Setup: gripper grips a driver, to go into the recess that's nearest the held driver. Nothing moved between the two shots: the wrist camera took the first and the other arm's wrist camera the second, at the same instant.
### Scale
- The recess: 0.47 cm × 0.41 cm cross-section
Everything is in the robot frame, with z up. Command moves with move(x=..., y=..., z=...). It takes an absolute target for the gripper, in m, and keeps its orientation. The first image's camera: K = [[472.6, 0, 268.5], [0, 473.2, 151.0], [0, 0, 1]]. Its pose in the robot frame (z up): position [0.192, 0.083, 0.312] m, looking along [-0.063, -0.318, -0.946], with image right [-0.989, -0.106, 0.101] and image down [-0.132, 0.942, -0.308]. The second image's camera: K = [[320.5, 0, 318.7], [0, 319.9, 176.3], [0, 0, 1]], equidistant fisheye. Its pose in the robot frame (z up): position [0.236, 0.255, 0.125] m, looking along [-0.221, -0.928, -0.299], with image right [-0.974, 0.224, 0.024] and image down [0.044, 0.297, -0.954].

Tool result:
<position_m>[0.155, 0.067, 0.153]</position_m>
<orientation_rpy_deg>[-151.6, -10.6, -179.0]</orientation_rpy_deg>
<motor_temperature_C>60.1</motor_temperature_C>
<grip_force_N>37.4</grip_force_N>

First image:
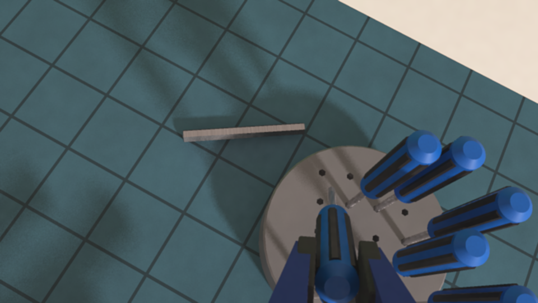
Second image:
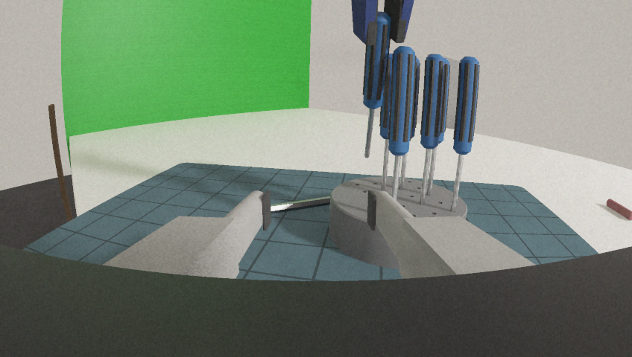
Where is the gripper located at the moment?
[0.155, 0.067, 0.153]
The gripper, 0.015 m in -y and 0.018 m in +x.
move(x=0.173, y=0.052, z=0.153)
